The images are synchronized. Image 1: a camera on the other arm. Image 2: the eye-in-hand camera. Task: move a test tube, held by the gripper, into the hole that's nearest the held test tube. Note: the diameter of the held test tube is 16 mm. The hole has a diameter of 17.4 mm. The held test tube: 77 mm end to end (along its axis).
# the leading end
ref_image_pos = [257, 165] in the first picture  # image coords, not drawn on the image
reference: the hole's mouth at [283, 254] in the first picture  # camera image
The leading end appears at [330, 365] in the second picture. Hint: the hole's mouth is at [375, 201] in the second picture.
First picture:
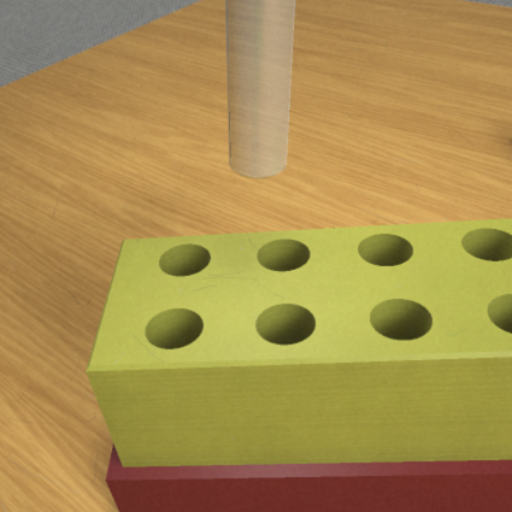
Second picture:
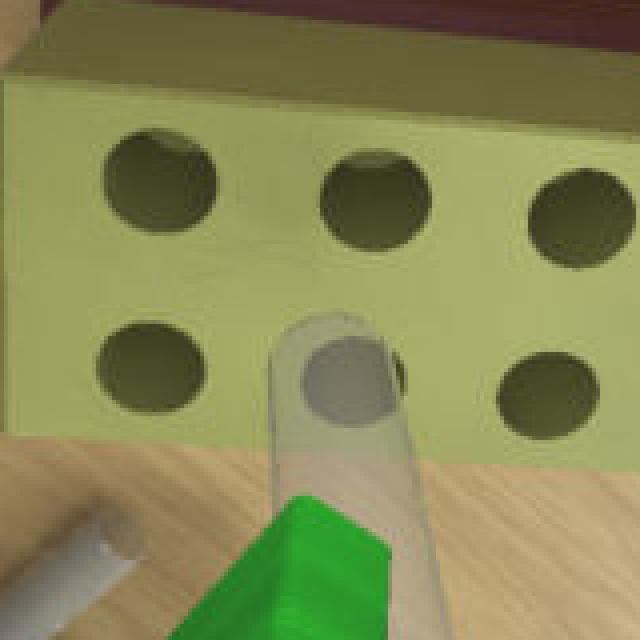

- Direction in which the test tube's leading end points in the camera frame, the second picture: [-0.15, -0.39, 0.91]
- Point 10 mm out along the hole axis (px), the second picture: [377, 229]
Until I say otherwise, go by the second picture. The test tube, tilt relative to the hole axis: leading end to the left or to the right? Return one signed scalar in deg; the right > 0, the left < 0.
-4
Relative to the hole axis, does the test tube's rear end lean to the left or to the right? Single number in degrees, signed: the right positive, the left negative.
4
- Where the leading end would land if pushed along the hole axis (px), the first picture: [265, 269]
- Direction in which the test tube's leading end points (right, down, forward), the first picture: [0.02, 0.70, 0.72]
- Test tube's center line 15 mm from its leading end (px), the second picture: [339, 436]
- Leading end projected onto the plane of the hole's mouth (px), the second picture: [332, 239]
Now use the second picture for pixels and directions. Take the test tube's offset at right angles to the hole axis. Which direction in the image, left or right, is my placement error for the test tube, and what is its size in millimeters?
Left, 6.8 mm
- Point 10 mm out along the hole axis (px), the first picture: [282, 229]
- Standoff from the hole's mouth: 36.7 mm
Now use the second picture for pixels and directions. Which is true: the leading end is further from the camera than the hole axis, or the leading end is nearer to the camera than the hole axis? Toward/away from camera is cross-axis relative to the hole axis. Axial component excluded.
Further
